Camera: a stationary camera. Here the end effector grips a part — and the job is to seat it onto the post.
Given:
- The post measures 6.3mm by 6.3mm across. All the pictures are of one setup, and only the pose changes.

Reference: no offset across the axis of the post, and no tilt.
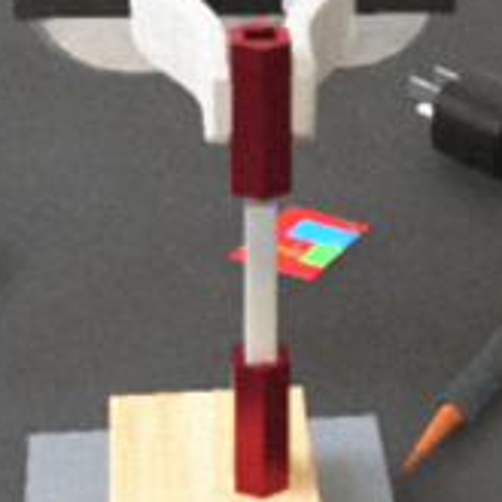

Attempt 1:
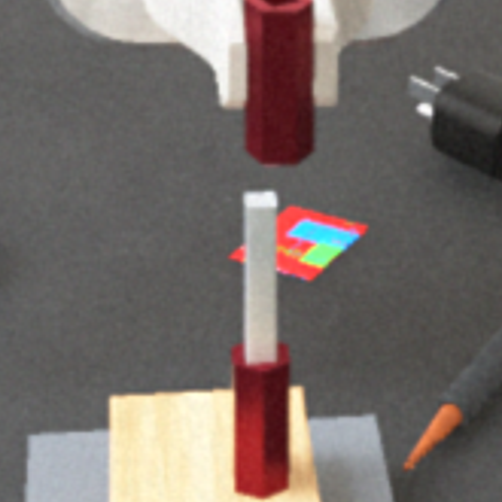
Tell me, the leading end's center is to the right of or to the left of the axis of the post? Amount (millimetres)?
Right, 4 mm
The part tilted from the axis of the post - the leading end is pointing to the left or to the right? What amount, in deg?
0 deg
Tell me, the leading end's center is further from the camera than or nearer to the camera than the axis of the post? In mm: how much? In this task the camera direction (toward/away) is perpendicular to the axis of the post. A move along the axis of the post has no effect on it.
Nearer, 1 mm
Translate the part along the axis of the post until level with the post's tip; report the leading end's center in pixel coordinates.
(280, 202)
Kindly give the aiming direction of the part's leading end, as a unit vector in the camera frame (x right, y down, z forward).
[-0.06, 0.88, 0.48]
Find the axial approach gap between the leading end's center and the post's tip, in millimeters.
12 mm

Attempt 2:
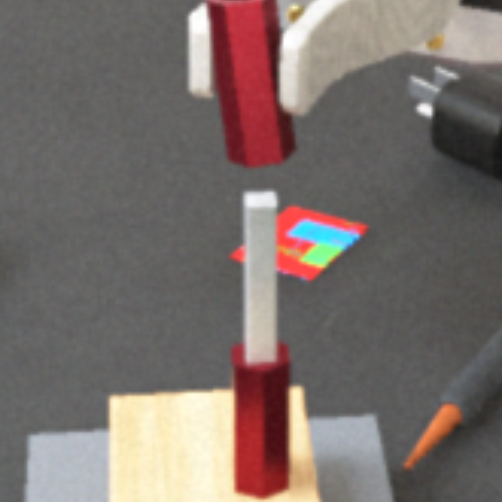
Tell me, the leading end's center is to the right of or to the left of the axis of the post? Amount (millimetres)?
0 mm
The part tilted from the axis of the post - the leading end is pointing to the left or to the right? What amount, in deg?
Right, 7 deg
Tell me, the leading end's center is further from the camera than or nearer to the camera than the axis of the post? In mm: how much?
Nearer, 3 mm
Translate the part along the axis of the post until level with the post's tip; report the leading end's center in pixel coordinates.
(262, 207)
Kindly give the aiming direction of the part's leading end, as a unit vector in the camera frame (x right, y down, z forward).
[0.08, 0.93, 0.35]
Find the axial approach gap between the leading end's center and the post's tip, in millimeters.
11 mm

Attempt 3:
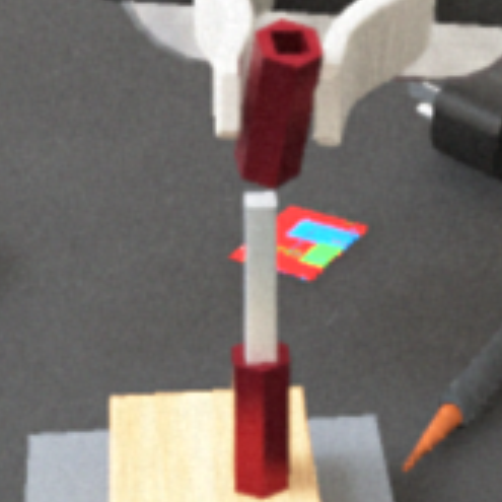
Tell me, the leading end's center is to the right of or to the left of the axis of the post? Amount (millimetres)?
Right, 1 mm
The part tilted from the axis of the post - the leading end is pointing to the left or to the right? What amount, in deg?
Left, 7 deg
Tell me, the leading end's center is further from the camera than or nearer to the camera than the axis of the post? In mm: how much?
Nearer, 3 mm
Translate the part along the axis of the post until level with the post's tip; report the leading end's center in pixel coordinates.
(266, 207)
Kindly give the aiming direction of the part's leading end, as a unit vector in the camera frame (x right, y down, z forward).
[-0.23, 0.69, 0.69]
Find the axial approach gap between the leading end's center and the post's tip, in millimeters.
9 mm

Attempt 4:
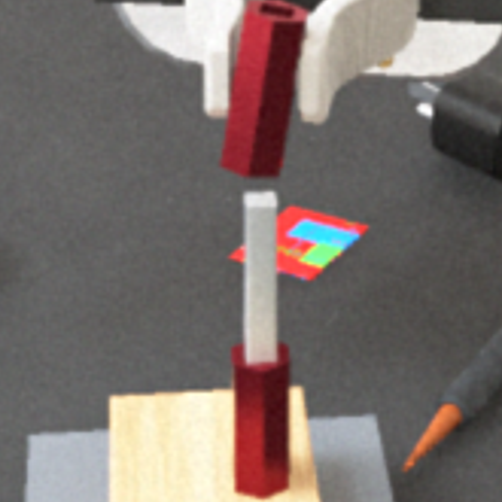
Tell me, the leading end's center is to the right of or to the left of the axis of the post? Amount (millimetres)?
Left, 2 mm
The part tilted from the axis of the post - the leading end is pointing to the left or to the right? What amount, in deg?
Left, 9 deg
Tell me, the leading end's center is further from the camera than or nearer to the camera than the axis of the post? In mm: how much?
0 mm
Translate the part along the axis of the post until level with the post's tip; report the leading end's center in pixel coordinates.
(251, 199)
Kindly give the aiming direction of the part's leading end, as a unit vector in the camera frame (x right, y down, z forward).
[-0.20, 0.91, 0.37]
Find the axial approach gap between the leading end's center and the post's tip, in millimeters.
8 mm

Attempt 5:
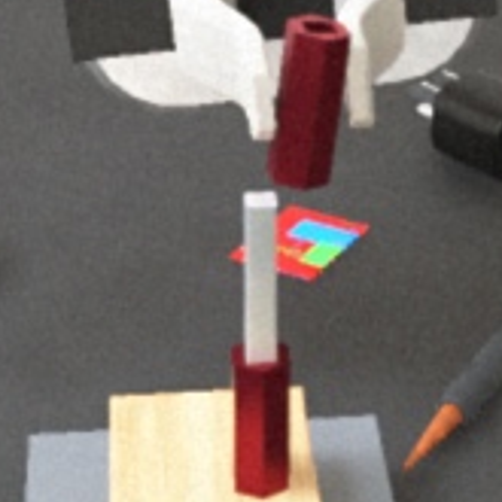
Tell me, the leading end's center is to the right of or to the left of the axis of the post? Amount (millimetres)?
Right, 8 mm
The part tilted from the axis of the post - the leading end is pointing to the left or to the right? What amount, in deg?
Left, 7 deg
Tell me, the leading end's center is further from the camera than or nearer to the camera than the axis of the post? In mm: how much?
Further, 8 mm
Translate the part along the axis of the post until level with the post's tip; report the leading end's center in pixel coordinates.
(297, 181)
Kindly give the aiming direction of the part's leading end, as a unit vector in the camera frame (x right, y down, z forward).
[-0.18, 0.90, 0.40]
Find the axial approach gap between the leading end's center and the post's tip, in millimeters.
1 mm

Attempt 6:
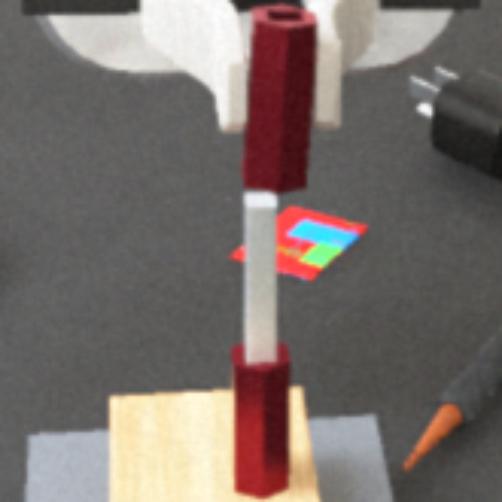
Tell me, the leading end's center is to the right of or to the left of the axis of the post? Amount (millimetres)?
Right, 3 mm
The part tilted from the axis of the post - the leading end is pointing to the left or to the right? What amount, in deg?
Left, 4 deg
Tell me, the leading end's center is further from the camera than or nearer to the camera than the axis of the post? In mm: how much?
Nearer, 18 mm
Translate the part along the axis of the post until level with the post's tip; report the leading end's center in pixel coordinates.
(273, 243)
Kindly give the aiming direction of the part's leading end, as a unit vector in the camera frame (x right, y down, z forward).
[-0.11, 0.92, 0.37]
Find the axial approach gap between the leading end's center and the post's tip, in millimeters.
14 mm

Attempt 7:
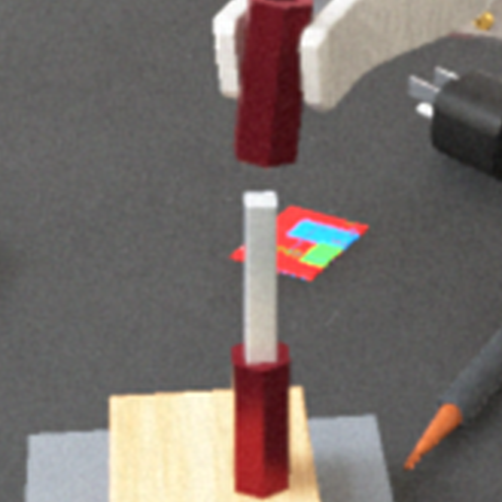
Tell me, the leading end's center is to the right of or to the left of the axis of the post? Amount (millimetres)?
Right, 1 mm
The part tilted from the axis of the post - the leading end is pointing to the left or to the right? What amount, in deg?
Left, 5 deg
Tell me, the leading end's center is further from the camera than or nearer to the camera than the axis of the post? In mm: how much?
Nearer, 6 mm
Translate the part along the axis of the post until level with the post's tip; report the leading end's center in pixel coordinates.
(264, 213)
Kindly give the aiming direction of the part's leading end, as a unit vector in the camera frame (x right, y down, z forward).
[-0.15, 0.91, 0.40]
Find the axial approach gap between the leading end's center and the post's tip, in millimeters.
13 mm
